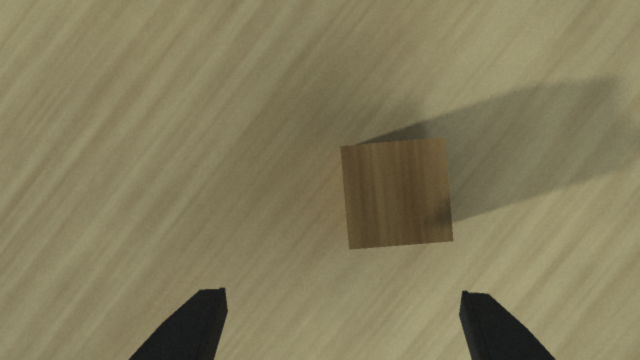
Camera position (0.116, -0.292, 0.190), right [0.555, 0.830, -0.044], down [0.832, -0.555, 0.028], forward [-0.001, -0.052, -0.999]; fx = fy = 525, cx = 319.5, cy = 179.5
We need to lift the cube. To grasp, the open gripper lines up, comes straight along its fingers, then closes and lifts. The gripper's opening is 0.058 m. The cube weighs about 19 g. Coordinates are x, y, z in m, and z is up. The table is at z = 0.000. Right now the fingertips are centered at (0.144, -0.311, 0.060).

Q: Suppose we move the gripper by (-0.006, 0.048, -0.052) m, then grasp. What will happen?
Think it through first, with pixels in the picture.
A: Open fingertips: (365, 171) and (536, 171)
Their height above the table: 0.009 m
Way in: a finger hits the cube at (367, 220).
Answer: A finger hits the cube on the way in.

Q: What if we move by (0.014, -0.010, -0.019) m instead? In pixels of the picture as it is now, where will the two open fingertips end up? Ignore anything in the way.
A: (239, 343) and (442, 347)
